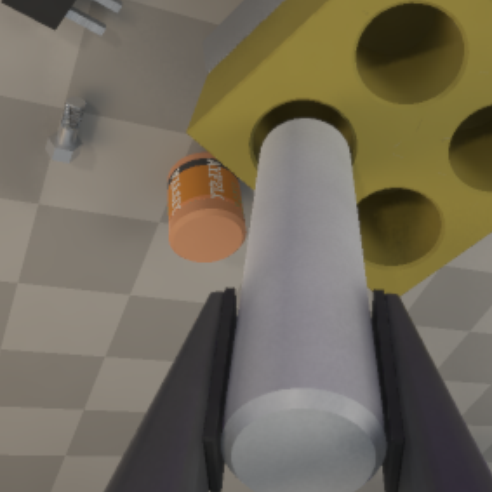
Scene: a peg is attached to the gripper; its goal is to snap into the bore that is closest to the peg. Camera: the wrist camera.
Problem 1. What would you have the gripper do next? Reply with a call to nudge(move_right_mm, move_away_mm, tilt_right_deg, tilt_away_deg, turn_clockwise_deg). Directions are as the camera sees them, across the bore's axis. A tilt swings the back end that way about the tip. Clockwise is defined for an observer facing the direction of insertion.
nudge(-0.6, -0.2, 0, 0, 0)

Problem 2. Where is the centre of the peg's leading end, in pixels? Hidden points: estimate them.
(305, 155)

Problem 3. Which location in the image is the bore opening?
(303, 147)

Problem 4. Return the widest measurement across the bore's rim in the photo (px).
101 px

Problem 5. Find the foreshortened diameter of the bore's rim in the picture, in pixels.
88 px

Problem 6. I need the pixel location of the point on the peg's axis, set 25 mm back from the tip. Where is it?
(304, 201)

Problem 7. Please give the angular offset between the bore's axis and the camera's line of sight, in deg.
29 degrees

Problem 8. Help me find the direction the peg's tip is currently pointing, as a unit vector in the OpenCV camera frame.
[0.02, -0.42, 0.91]

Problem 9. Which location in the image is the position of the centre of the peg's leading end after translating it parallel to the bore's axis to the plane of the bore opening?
(305, 148)

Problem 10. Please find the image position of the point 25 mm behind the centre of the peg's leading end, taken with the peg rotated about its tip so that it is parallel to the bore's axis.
(305, 201)
